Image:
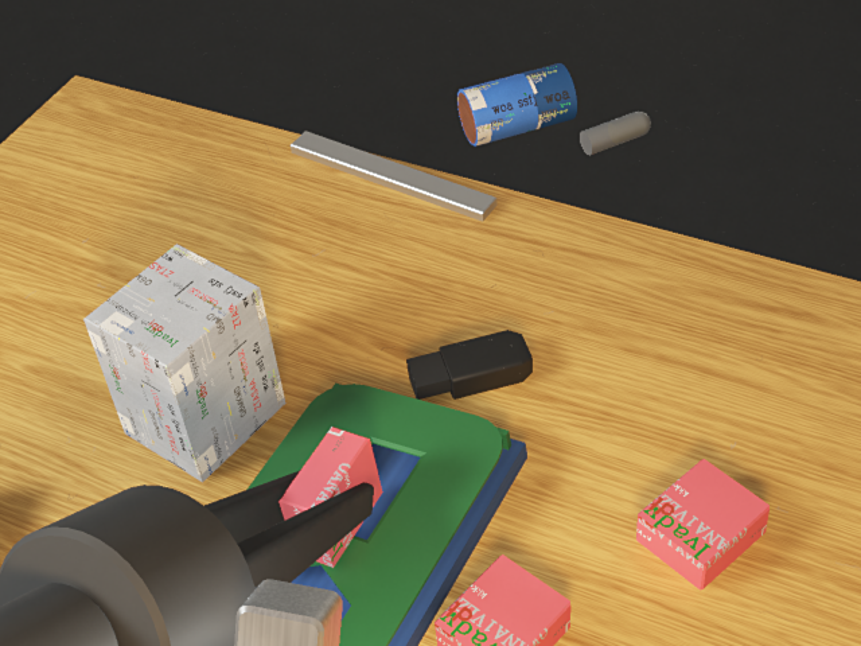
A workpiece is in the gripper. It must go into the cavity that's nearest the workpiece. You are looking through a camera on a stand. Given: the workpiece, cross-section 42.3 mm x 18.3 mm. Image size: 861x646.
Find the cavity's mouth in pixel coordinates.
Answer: x=369, y=488
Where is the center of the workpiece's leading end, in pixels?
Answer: x=340, y=523
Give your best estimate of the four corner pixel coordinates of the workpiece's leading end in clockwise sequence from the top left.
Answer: x=347, y=483, x=380, y=494, x=332, y=566, x=299, y=554
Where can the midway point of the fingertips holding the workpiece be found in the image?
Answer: x=342, y=489
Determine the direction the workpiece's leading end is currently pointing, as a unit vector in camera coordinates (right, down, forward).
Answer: [0.13, 0.71, 0.69]
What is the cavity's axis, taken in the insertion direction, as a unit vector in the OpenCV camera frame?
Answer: [0.16, 0.72, 0.67]
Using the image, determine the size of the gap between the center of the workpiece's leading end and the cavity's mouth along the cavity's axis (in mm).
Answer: 2 mm
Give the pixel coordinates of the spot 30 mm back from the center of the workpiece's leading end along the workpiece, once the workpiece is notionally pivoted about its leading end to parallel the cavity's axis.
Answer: x=325, y=478
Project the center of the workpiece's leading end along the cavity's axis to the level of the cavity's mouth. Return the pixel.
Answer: x=341, y=526
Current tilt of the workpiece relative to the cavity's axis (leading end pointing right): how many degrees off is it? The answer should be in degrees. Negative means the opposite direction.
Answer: -2
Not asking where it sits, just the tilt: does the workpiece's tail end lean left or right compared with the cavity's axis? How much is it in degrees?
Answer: right, 2°
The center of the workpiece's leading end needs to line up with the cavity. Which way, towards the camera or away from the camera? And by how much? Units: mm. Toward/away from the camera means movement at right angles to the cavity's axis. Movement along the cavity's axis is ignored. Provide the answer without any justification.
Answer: away, 16 mm
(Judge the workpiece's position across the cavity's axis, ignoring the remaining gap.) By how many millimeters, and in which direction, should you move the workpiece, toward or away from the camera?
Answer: 16 mm away from the camera
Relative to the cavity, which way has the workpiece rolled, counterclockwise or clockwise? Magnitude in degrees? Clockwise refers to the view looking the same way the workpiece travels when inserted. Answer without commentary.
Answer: 0°
